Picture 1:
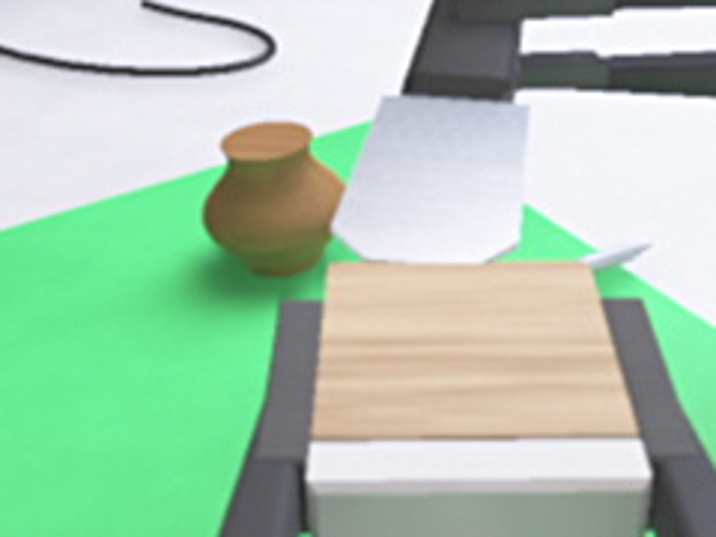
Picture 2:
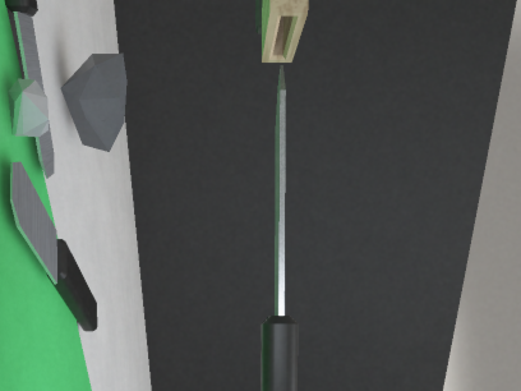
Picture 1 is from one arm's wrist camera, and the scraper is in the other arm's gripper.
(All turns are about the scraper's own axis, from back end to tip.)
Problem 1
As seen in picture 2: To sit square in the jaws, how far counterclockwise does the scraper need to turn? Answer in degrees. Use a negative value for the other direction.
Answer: 0
